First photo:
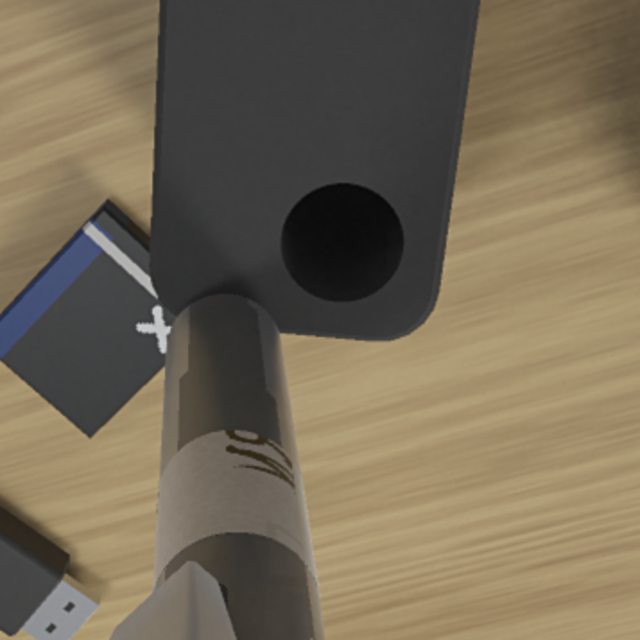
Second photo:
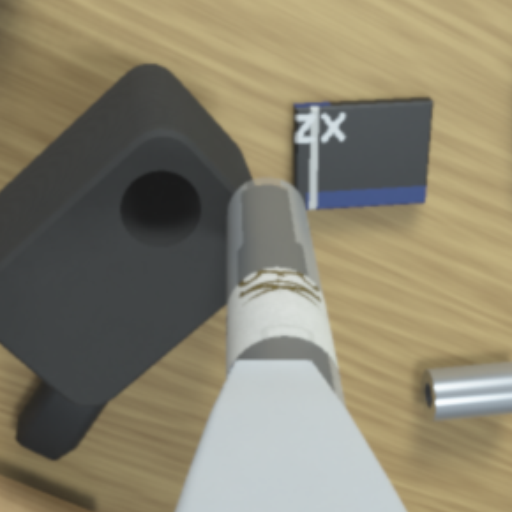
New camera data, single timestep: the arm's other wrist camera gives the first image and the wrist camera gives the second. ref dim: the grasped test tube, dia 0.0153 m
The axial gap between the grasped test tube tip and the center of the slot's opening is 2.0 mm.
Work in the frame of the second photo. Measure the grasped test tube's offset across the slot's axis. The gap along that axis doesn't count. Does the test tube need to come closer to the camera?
Yes.
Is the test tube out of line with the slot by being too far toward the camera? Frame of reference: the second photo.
No
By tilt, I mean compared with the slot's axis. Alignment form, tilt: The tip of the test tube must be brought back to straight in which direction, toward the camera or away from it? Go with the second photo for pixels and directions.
The tip must be brought back 4° toward the camera.
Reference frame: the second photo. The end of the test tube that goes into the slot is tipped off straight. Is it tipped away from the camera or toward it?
away
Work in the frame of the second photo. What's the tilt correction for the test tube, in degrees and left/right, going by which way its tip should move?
6° left
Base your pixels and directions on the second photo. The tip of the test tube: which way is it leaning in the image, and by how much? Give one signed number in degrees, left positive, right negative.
-6°
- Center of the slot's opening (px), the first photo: [341, 243]
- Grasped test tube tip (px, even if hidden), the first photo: [224, 347]
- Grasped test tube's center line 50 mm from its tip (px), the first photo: [231, 506]
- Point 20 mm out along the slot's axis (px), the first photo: [337, 298]
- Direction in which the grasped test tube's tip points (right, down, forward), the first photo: [0.00, -0.46, 0.89]
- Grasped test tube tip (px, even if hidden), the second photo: [266, 213]
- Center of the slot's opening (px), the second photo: [160, 209]
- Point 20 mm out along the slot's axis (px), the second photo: [167, 249]
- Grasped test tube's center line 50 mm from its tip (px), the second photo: [276, 319]
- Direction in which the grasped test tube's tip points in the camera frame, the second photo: [0.00, -0.46, 0.89]
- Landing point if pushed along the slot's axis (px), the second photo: [265, 210]
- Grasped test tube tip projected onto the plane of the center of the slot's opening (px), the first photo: [225, 341]
